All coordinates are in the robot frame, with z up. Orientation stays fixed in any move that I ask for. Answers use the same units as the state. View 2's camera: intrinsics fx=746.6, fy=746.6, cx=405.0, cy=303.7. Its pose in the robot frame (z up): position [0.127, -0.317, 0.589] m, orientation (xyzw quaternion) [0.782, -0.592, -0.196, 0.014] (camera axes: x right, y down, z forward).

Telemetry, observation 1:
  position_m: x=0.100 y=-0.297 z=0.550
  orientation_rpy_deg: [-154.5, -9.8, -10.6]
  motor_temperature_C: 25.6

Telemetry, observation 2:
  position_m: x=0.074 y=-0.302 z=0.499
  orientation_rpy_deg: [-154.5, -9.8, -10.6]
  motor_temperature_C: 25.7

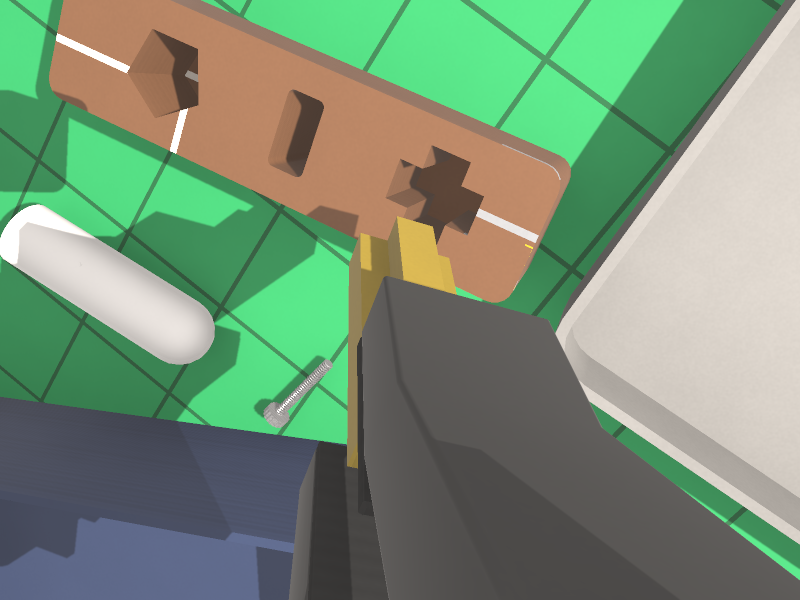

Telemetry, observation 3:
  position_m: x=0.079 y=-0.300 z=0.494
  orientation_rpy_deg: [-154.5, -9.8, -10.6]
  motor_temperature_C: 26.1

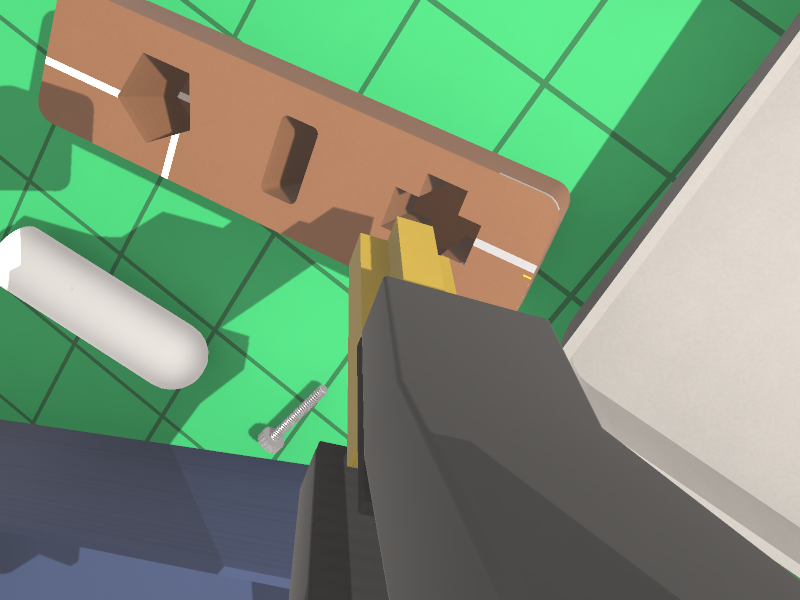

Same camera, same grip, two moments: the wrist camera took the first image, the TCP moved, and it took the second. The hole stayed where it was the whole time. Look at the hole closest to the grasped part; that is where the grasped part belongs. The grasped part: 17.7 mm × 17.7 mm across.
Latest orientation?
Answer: [-154.5, -9.8, -10.6]

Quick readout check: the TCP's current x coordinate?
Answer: 0.079 m

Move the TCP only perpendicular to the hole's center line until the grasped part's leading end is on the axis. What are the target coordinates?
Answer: x=0.083 y=-0.301 z=0.494

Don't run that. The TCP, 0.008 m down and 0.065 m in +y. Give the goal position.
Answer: x=0.079 y=-0.235 z=0.486

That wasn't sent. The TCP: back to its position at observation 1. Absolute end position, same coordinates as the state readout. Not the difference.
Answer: x=0.100 y=-0.297 z=0.550
